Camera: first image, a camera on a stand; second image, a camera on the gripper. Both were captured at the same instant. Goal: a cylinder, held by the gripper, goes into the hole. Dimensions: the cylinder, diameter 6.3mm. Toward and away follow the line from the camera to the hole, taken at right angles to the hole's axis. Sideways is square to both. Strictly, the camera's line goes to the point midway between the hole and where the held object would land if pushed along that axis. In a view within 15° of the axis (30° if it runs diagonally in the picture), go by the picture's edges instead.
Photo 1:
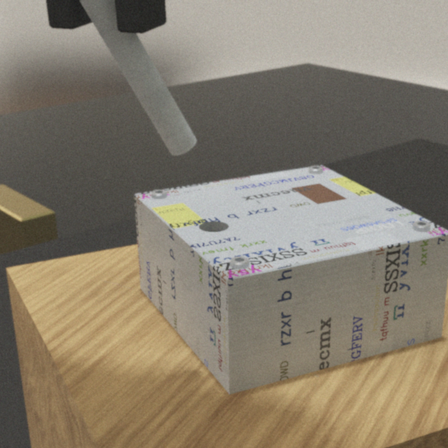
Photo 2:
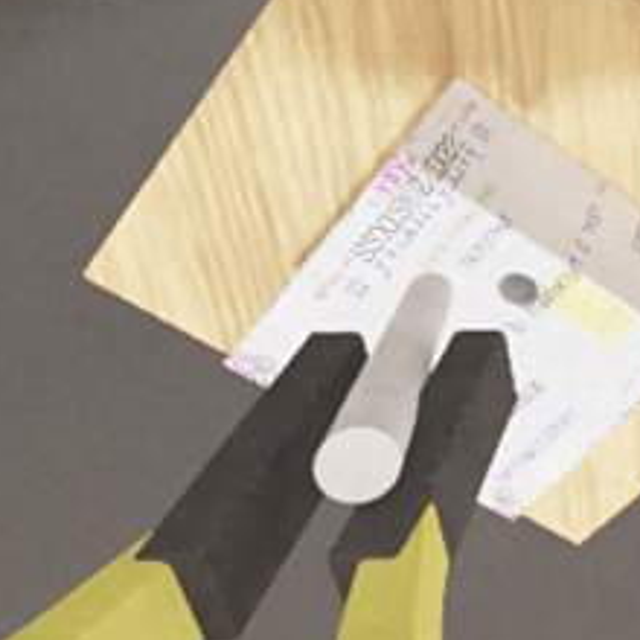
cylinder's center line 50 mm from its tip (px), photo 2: (370, 435)
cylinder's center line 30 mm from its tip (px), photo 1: (113, 25)
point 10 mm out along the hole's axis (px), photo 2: (502, 327)
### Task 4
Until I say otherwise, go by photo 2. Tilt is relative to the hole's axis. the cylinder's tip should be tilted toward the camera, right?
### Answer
yes
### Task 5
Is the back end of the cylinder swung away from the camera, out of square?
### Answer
No
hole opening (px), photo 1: (213, 226)
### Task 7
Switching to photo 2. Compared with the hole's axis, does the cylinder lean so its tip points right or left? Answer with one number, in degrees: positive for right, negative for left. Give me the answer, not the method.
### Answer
-3
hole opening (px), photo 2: (518, 289)
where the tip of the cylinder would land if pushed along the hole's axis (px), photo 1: (187, 257)
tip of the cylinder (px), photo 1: (183, 146)
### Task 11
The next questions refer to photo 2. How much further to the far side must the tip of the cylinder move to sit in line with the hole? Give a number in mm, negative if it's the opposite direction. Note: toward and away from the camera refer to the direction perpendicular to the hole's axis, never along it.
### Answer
+16
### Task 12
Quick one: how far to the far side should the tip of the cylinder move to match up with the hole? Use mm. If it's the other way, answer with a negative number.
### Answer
+16
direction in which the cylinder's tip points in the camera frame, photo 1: [0.41, 0.69, 0.59]
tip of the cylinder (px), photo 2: (430, 293)
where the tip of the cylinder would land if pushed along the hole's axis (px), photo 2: (486, 193)
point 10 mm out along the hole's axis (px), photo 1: (212, 188)
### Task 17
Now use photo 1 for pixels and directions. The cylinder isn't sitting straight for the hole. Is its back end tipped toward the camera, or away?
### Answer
Toward
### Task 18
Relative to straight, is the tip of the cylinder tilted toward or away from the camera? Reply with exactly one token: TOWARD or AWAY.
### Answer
AWAY
